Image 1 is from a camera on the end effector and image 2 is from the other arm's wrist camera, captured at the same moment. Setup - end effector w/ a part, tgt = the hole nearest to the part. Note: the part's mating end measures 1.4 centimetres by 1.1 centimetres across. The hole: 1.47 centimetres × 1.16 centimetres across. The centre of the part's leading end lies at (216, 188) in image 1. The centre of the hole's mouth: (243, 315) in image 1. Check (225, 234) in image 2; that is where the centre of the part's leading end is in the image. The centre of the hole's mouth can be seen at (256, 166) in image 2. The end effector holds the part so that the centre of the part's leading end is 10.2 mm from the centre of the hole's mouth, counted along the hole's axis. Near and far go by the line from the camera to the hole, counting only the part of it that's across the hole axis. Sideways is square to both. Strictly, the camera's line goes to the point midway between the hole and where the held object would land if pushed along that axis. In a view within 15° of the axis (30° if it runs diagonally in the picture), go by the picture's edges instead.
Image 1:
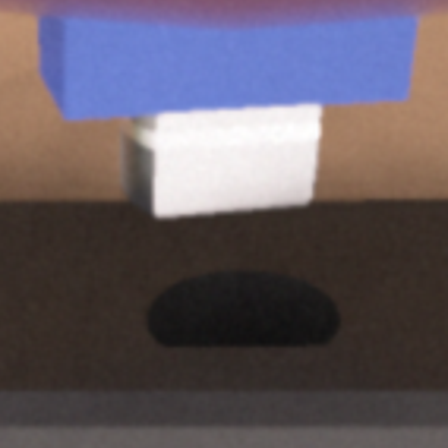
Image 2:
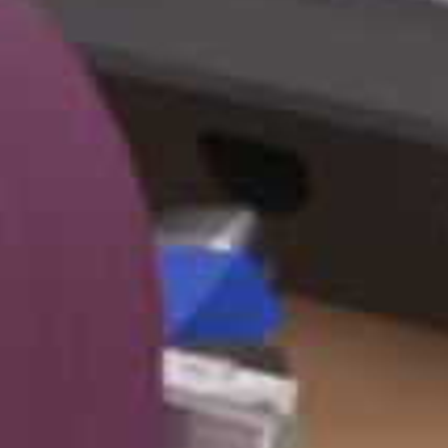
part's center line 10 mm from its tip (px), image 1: (224, 55)
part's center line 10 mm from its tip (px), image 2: (171, 294)
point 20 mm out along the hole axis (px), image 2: (160, 284)
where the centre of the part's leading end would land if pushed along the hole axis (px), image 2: (272, 175)
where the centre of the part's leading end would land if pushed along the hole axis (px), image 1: (217, 310)
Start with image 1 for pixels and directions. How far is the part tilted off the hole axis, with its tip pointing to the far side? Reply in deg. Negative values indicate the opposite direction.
-1
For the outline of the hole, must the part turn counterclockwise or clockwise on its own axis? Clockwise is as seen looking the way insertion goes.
clockwise
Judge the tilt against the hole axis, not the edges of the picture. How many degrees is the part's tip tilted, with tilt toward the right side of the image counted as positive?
-3°
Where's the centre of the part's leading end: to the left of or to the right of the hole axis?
left
